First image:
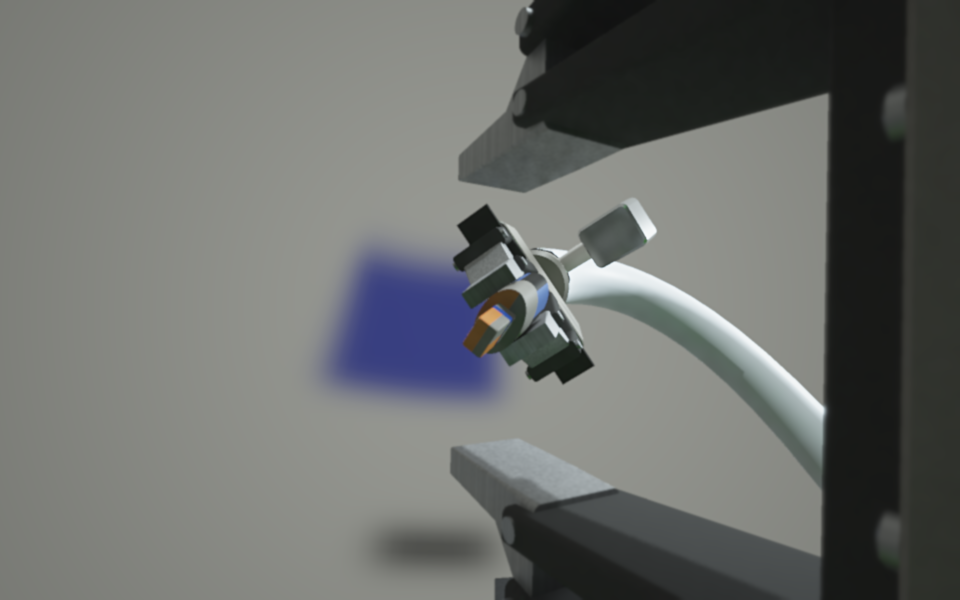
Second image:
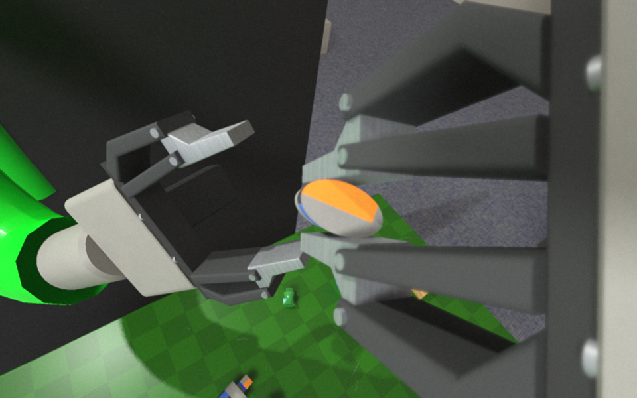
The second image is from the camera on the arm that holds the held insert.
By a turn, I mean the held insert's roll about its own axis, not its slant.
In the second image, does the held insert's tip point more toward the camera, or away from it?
away

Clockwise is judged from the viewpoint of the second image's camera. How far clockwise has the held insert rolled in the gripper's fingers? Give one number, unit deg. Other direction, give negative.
21
